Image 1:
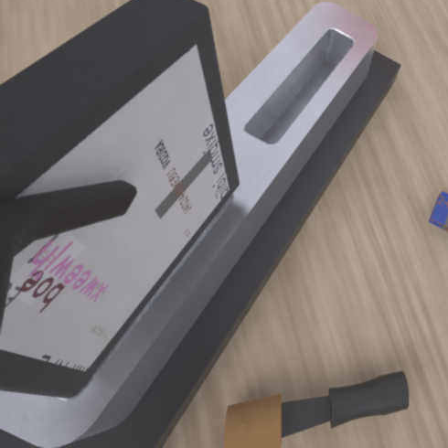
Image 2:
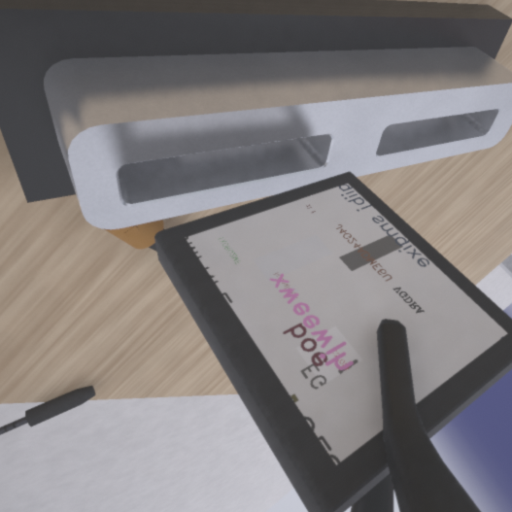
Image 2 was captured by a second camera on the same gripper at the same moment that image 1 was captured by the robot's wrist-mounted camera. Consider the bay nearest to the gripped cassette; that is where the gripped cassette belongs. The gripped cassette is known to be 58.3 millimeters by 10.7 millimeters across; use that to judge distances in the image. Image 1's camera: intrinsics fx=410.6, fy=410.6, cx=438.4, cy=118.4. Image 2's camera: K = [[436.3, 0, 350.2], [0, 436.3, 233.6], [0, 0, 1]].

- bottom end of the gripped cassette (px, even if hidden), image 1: (153, 263)
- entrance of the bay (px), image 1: (146, 272)
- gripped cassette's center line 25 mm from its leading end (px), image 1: (124, 228)
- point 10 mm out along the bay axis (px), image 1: (135, 264)
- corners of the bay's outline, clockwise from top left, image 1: (200, 175), (235, 193), (72, 401), (24, 378)
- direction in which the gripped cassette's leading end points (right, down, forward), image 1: [-0.29, 0.57, 0.77]
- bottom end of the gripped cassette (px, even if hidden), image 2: (265, 211)
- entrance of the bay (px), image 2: (238, 167)
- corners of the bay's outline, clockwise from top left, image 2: (117, 166), (334, 134), (326, 167), (123, 207)
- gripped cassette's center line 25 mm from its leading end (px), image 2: (317, 272)
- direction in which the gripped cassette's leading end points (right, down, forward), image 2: [-0.61, -0.62, 0.50]
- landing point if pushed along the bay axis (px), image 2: (243, 179)
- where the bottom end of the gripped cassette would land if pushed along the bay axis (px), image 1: (166, 273)

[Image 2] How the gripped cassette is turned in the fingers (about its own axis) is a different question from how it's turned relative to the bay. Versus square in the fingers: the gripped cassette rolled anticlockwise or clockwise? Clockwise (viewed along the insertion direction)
anticlockwise

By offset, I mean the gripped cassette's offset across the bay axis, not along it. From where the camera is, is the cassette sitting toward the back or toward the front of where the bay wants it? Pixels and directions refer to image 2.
back

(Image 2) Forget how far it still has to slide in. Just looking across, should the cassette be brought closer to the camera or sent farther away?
closer

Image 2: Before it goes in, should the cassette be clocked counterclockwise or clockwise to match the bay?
clockwise

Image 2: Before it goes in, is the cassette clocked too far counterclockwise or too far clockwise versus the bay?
counterclockwise

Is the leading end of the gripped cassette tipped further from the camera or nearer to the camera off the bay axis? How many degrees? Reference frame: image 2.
0 deg

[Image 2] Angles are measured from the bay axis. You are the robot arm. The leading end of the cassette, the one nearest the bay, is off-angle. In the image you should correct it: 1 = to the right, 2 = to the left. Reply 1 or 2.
1

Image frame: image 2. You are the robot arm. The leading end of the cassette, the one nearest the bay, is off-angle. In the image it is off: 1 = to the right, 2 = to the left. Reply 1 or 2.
2
